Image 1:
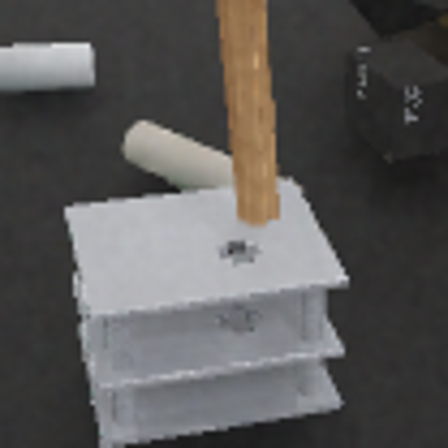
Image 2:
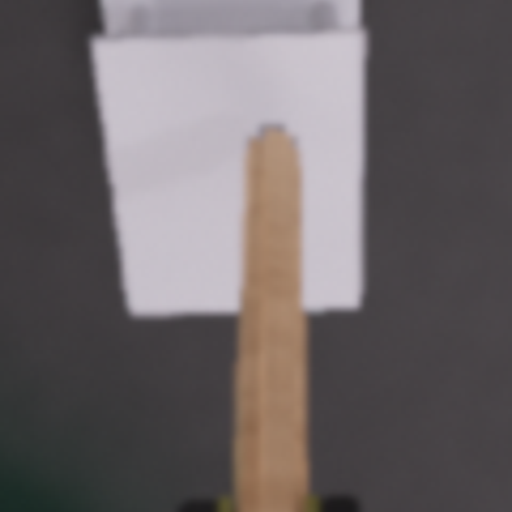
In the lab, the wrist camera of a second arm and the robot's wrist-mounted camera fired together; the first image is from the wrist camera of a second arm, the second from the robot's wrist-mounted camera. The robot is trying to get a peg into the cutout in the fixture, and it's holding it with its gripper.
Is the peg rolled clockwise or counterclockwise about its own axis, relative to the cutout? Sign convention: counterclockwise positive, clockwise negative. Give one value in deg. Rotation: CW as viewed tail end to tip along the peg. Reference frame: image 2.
-18

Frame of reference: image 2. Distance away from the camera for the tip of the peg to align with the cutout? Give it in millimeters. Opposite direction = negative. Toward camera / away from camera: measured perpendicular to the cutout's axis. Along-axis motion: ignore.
4.0

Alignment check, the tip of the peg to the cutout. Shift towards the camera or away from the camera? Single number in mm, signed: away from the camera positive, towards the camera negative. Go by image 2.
4.0

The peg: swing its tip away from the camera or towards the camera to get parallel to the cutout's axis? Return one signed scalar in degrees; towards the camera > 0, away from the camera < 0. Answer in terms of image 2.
-4

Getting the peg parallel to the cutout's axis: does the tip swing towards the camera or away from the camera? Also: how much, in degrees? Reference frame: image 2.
away, 4°

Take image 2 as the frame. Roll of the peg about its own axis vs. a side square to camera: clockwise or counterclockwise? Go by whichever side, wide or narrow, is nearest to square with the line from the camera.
clockwise

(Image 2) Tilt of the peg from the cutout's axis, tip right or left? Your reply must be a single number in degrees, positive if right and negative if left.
1
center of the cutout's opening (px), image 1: [239, 251]
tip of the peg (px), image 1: [259, 215]
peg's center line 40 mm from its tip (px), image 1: [243, 23]
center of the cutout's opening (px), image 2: [271, 148]
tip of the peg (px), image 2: [272, 153]
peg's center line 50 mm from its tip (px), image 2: [270, 389]
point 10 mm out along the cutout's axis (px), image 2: [272, 184]
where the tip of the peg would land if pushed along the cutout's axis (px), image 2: [272, 125]
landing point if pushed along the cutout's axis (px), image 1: [259, 249]

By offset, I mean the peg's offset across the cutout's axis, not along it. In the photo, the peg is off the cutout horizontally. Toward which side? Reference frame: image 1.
The right side

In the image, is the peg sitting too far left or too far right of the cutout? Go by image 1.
Right
